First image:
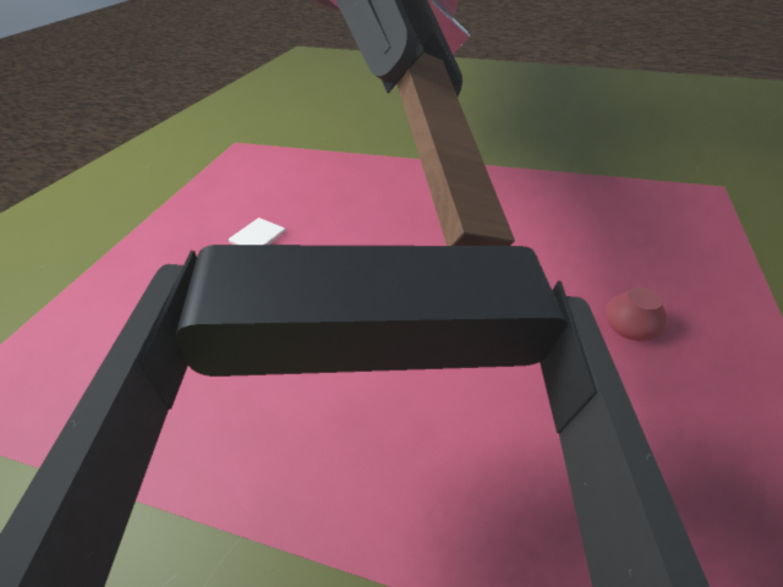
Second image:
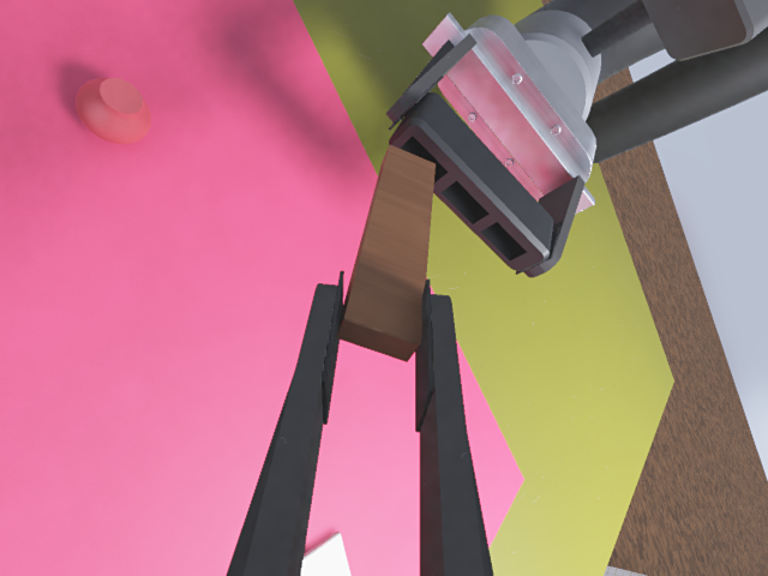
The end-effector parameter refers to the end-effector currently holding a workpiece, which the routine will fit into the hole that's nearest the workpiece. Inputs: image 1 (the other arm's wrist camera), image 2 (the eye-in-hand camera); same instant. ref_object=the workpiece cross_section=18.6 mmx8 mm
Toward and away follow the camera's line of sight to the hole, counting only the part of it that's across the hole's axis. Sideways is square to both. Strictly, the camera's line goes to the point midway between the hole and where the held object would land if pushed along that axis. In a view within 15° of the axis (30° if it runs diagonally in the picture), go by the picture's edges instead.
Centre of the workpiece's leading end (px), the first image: [482, 245]
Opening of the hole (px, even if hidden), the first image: [471, 271]
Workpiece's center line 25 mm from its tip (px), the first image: [459, 181]
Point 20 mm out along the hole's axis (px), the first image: [456, 223]
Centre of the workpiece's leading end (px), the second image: [408, 162]
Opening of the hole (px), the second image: [423, 161]
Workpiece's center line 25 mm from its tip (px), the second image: [402, 198]
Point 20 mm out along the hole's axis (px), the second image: [408, 189]
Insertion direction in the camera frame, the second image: [0.33, -0.70, 0.63]
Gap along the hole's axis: 9.3 mm
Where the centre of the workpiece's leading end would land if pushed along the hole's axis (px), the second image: [415, 150]
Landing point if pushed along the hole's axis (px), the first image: [490, 269]
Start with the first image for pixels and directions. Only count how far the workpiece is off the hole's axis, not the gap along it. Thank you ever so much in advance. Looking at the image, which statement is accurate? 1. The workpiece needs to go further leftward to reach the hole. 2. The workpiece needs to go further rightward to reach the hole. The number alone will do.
1
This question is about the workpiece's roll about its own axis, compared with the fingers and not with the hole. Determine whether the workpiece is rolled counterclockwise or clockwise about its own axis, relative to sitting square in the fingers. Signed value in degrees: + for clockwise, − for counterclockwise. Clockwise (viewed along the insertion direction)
16
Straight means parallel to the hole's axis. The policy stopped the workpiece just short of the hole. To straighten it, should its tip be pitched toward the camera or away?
Its tip should be pitched toward the camera.
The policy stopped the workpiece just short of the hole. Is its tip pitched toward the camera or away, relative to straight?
Its tip is pitched away from the camera.
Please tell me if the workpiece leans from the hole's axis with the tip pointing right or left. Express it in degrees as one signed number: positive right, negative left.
1
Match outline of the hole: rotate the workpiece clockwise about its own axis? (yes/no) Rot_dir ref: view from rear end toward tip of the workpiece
Yes
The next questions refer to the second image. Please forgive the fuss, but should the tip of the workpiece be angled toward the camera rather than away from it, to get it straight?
Yes
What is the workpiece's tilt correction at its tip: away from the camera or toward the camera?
The tip needs 9° toward the camera.
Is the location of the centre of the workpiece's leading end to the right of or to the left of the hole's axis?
Left
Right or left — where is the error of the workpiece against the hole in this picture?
Left
